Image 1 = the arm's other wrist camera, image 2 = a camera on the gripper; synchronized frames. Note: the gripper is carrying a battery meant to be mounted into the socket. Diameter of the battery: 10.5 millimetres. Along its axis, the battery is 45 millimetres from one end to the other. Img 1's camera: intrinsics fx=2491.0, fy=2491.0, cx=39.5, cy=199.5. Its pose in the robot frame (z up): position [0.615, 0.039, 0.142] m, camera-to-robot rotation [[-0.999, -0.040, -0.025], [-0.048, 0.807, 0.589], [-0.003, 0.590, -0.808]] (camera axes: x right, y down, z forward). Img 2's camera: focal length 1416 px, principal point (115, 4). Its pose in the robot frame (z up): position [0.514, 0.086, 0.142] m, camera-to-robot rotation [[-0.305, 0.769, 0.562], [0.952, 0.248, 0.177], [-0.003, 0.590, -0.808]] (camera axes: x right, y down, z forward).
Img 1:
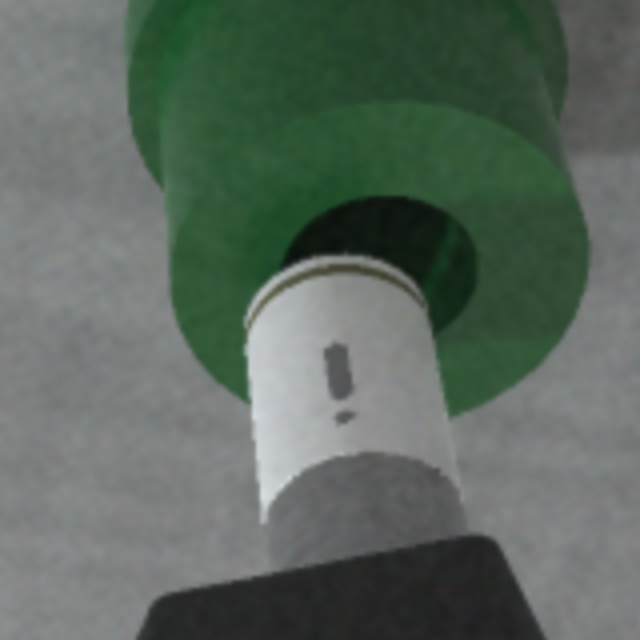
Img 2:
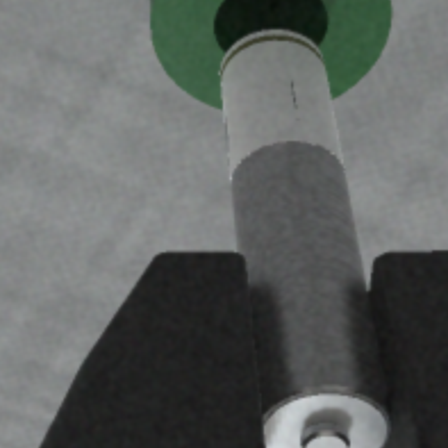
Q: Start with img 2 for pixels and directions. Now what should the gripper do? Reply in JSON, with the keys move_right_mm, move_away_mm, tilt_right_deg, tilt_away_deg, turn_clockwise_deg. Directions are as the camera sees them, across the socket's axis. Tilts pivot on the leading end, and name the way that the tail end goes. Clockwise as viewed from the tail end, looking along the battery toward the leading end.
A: {"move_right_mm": 0.5, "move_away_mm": -2.8, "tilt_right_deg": 0, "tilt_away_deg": 0, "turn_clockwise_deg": 0}
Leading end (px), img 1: (335, 323)
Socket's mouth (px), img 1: (379, 275)
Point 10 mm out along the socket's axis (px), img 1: (398, 386)
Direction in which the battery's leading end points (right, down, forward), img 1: [0.00, -0.59, 0.80]
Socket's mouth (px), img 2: (270, 24)
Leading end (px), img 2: (271, 68)
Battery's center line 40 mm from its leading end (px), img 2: (317, 391)
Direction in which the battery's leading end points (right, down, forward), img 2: [0.00, -0.59, 0.81]
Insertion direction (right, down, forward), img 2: [0.00, -0.59, 0.81]
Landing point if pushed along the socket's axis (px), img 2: (268, 47)
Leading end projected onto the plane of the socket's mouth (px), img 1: (330, 285)
